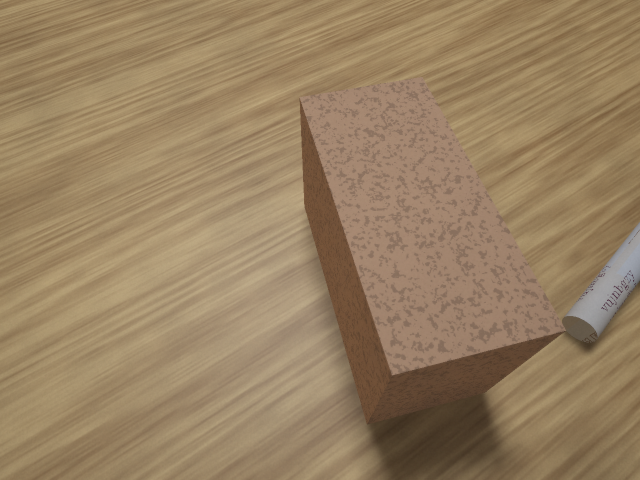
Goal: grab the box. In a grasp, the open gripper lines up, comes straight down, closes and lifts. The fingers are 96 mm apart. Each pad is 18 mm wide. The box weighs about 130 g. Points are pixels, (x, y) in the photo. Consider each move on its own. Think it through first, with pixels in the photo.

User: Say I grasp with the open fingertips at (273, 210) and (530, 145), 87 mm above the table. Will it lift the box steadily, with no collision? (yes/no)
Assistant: Way in: clear.
Between the pads: nothing. They close 10 mm short of it.
Answer: no

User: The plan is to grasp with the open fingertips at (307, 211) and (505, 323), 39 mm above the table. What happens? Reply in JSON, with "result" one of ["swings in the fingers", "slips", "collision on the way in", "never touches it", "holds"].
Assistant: Way in: a finger hits the box at (317, 140).
Answer: {"result": "collision on the way in"}

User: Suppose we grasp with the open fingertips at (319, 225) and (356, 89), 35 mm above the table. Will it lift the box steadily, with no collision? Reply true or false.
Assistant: Way in: a finger hits the box at (338, 179).
Answer: false
